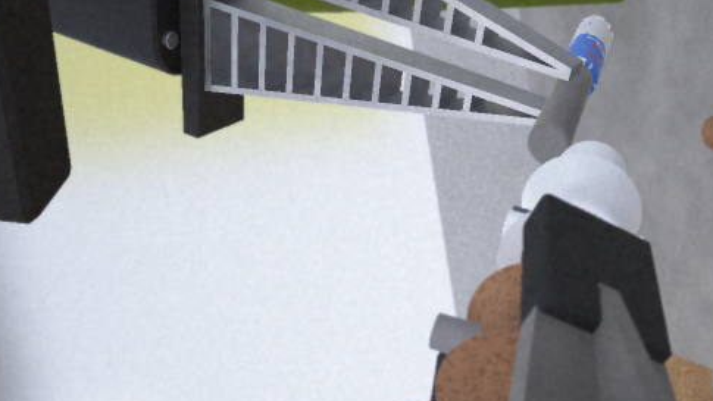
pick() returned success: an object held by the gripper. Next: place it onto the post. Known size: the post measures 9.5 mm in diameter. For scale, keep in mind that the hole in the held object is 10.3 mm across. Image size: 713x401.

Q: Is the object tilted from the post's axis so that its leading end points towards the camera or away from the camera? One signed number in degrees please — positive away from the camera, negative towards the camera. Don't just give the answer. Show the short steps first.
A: If it were straight, the object would be seen about 22° from end-on
It's seen about 25° from end-on
Its rear end leans 25 - 22 = 3° away from the camera, so its leading end points towards the camera
Answer: -3
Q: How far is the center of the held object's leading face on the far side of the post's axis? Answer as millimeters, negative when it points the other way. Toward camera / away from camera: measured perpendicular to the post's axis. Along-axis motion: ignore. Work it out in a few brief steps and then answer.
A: Leading end at (591, 174), post at (548, 145)
Gap along the axis ≈ 1.1 mm
Pushed straight on, it lands at (592, 172)
Its miss has a component of 11.6 px away from the camera
Scale that way ≈ 4.33 px/mm
Offset = 11.6 / 4.33 = 2.7 mm
Answer: 2.7
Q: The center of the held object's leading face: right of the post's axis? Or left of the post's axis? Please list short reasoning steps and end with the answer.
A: Leading end at (591, 174), post at (548, 145)
Gap along the axis ≈ 1.1 mm
Pushed straight on, it lands at (592, 172)
Its miss has a component of 50.1 px right
Scale that way ≈ 4.57 px/mm
Offset = 50.1 / 4.57 = 11.0 mm
Answer: right
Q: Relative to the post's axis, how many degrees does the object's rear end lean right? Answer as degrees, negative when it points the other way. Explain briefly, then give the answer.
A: Leading end at (591, 174)
10 mm back along its center line: (585, 194)
If it were straight, that would be at (587, 192)
The difference has a component of 0.5 px left
At about 4.81 px/mm, that's 0.5 / 4.81 = 0.1 mm
Its rear end leans asin(0.1 / 10) = 1° that way, so its leading end points right
Answer: -1
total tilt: 3 degrees
